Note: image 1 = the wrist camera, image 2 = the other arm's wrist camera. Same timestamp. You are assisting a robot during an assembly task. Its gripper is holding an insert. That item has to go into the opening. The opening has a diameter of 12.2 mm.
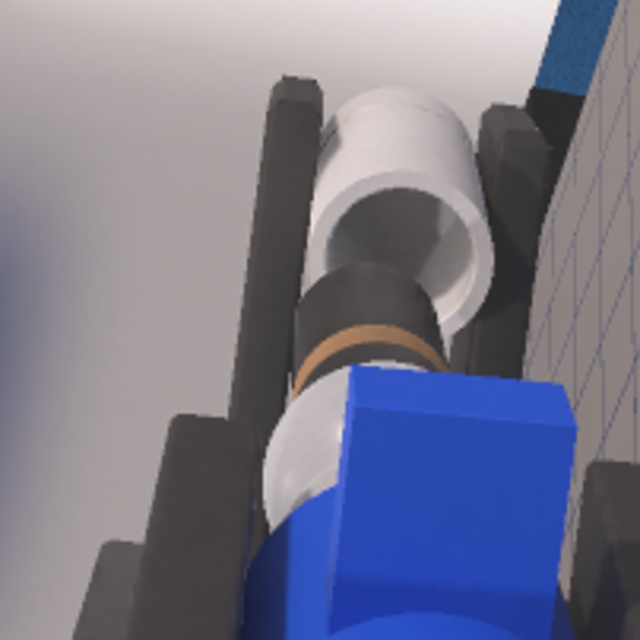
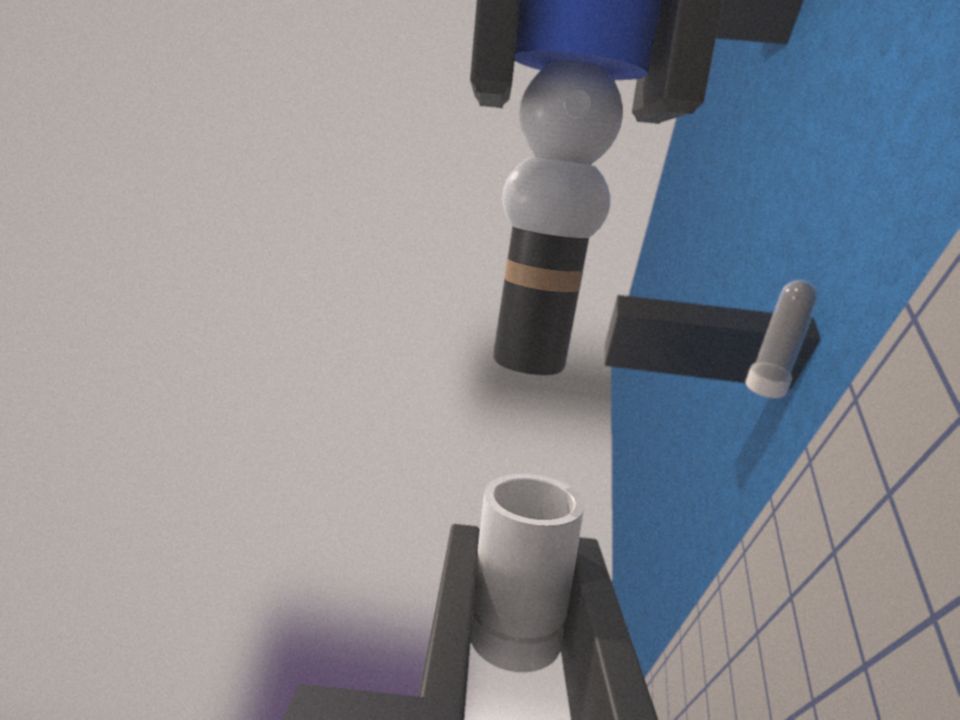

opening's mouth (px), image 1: (400, 260)
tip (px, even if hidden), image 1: (365, 331)
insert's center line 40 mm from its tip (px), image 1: (400, 630)
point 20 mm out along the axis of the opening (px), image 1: (406, 357)
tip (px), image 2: (528, 363)
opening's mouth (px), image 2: (534, 497)
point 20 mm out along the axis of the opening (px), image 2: (551, 374)
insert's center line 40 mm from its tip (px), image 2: (578, 67)
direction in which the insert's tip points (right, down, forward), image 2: [-0.14, 0.95, 0.29]
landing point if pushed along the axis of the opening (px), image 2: (512, 489)
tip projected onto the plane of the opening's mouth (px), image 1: (364, 234)
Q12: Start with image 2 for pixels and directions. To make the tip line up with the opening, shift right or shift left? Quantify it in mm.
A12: right, 3.4 mm
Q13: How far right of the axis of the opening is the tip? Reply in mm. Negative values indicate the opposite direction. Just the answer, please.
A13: -3.4
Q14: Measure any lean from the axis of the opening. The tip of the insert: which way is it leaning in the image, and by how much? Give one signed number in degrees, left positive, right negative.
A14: 2°
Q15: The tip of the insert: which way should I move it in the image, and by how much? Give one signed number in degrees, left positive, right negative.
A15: -2°
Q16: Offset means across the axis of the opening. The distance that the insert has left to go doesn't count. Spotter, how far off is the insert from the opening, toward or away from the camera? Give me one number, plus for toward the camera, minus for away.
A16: -1.5 mm
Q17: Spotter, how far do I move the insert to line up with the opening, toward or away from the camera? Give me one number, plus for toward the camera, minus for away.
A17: +1.5 mm
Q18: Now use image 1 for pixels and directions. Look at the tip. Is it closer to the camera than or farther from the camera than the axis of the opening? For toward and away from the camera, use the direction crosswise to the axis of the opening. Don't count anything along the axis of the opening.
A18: closer
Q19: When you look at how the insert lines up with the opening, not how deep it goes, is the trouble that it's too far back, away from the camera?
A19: No
